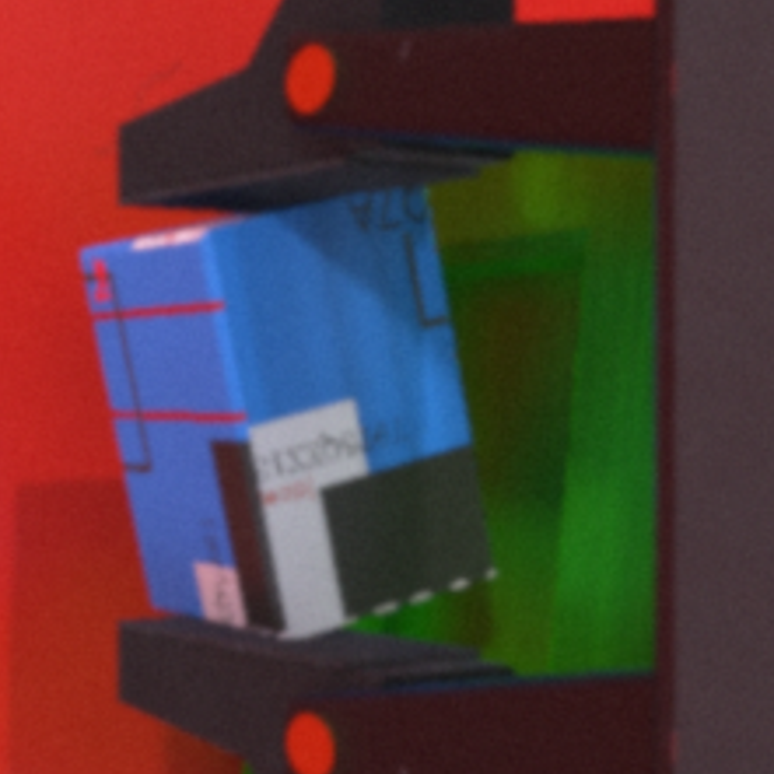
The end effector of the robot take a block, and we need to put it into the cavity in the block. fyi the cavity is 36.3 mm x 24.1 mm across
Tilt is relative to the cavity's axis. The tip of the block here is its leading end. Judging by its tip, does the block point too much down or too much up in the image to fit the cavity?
up
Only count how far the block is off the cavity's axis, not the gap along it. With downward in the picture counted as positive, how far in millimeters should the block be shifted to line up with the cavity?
+7 mm
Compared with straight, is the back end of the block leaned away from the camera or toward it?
Away from the camera
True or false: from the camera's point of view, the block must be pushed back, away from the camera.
False
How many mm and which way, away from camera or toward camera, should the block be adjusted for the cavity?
1 mm toward the camera.
